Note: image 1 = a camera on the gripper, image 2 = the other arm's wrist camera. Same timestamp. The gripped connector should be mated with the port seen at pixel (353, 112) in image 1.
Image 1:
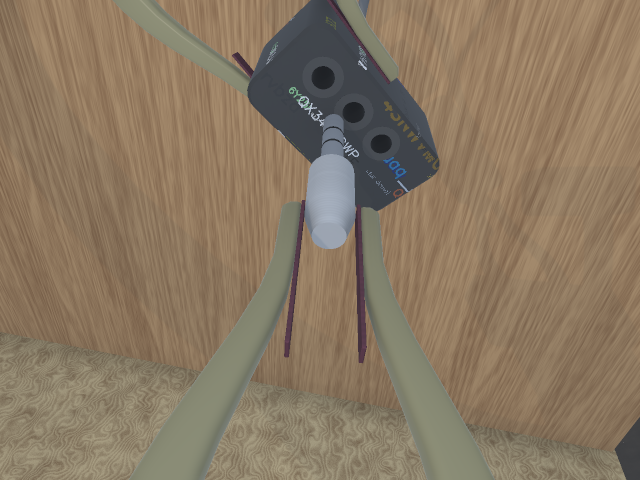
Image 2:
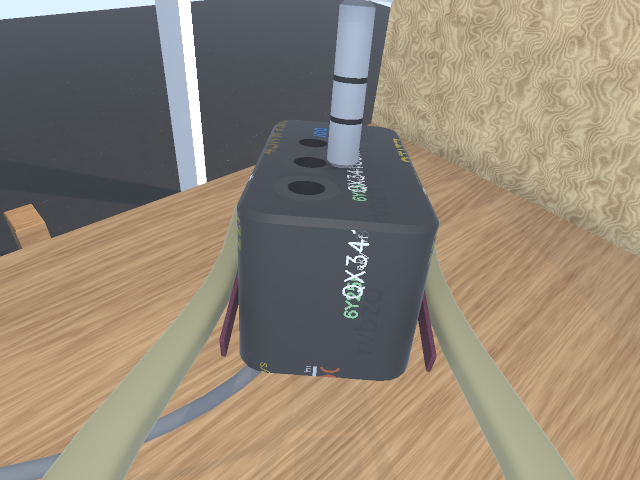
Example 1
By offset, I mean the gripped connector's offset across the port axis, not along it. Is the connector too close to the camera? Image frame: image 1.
No.
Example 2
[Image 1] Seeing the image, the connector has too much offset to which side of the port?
The left
